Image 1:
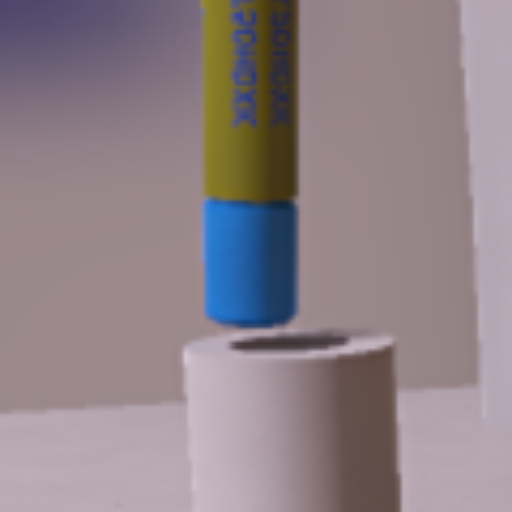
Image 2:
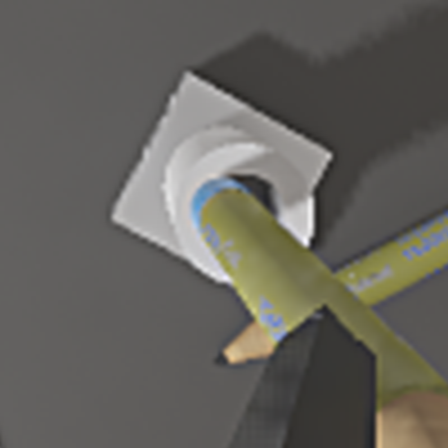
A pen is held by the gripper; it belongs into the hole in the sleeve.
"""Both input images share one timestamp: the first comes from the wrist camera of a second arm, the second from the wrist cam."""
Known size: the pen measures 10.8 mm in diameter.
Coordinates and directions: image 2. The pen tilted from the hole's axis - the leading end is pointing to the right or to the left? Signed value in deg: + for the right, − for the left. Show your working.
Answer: Leading end at (220, 208)
50 mm back along its center line: (266, 263)
If it were straight, that would be at (245, 247)
The difference has a component of 20.5 px to the right
At about 7.32 px/mm, that's 20.5 / 7.32 = 2.8 mm
Its rear end leans asin(2.8 / 50) = 3° that way, so its leading end points to the left
Answer: -3
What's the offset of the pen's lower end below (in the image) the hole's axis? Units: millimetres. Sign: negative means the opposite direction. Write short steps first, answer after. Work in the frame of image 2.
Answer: Leading end at (220, 208), hole at (244, 215)
Gap along the axis ≈ 2.5 mm
Pushed straight in, it lands at (219, 207)
Its miss has a component of 8.3 px toward the top of the picture
Scale that way ≈ 5.8 px/mm
Offset = 8.3 / 5.8 = 1.4 mm
Answer: -1.4
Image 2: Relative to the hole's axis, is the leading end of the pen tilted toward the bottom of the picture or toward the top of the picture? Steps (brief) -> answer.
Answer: Leading end at (220, 208)
50 mm back along its center line: (266, 263)
If it were straight, that would be at (245, 247)
The difference has a component of 15.9 px toward the bottom of the picture
At about 7.29 px/mm, that's 15.9 / 7.29 = 2.2 mm
Its rear end leans asin(2.2 / 50) = 3° that way, so its leading end points toward the top of the picture
Answer: Up
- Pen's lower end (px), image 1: (251, 321)
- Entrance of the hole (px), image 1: (289, 343)
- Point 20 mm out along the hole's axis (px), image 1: (279, 168)
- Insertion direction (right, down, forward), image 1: [0.02, 0.96, 0.28]
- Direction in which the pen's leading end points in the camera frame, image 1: [-0.04, 0.95, 0.31]
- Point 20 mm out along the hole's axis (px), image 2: (255, 229)
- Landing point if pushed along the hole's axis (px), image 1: (252, 343)
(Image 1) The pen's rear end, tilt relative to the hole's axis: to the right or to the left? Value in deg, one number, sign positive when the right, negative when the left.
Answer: 3
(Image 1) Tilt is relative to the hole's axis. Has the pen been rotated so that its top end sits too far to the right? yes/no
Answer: yes
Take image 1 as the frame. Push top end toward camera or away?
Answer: away
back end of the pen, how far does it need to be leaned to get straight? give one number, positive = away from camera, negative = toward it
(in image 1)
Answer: +2°
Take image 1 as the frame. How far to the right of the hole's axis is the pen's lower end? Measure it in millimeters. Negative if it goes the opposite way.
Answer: -4.3
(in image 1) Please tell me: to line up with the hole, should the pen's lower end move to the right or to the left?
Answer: Right
